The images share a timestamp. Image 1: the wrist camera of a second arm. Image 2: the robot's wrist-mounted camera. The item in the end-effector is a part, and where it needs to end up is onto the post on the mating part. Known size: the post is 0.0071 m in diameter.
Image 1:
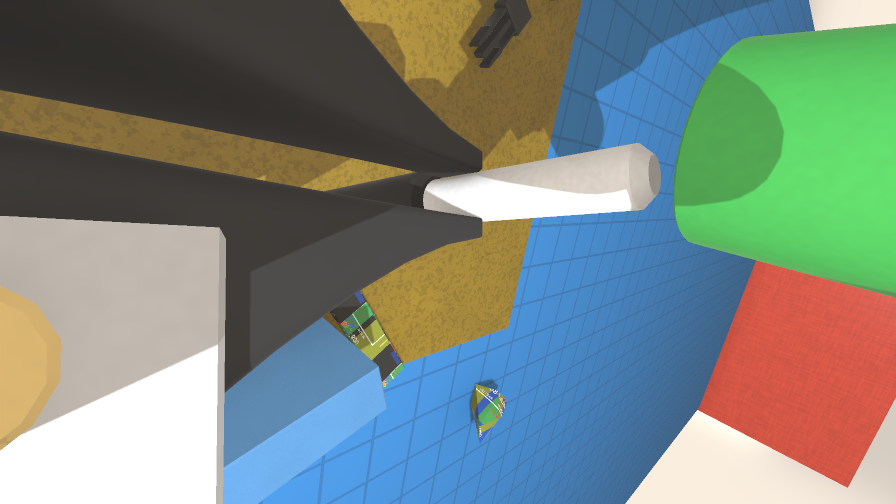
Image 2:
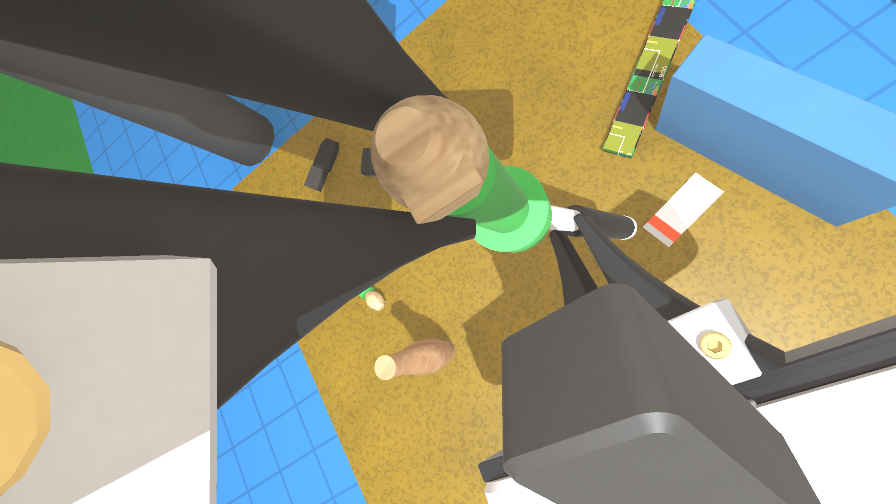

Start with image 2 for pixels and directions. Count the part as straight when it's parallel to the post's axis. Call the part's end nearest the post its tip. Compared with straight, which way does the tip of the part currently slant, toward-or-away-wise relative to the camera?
Away from the camera

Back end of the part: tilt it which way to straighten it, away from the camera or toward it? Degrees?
Away from the camera, 19°

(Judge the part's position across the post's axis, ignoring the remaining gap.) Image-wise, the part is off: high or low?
Low

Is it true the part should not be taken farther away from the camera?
Yes

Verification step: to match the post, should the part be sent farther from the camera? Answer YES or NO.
NO

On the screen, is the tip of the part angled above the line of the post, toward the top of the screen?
No

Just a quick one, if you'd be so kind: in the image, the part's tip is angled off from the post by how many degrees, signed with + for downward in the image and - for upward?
+5°

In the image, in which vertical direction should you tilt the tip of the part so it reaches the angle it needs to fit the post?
Up
